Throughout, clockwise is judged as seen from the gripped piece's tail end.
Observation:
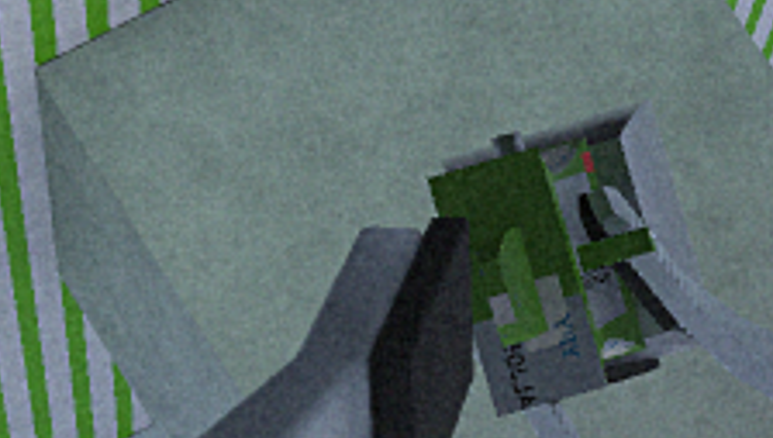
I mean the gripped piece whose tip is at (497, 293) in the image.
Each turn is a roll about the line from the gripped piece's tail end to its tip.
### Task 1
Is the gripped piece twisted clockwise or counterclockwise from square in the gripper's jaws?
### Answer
counterclockwise
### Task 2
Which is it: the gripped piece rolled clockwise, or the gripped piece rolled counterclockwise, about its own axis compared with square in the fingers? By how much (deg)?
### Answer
counterclockwise, 17°
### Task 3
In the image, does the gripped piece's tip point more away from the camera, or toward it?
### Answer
toward
